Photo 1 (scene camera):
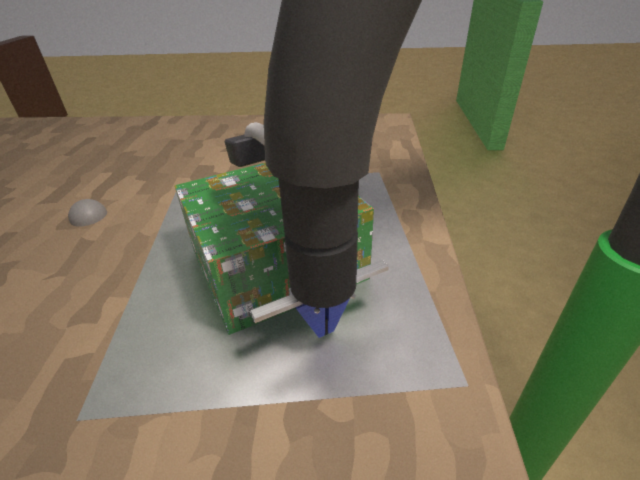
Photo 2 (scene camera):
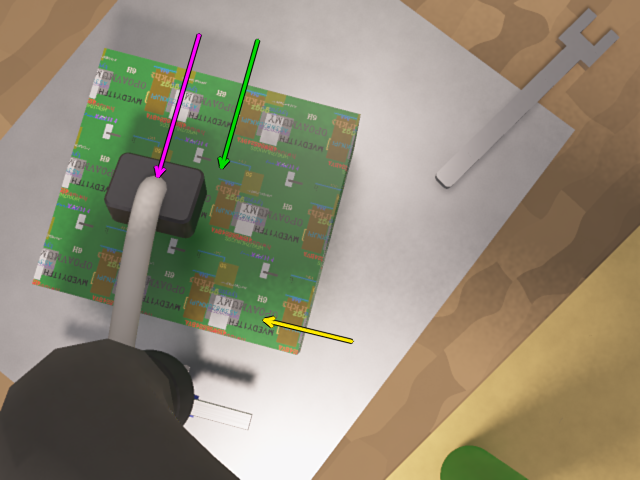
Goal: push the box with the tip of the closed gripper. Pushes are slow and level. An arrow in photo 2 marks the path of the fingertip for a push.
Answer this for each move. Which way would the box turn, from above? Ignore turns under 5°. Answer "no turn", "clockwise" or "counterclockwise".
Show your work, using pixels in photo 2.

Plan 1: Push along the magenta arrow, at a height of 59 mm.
Center of mass: [208, 209]
Path: [199, 35] to [157, 175]
Looking along the push, its line passes 37 mm right of the center of mass.
Pushing on the right turns it counterclockwise.
Answer: counterclockwise
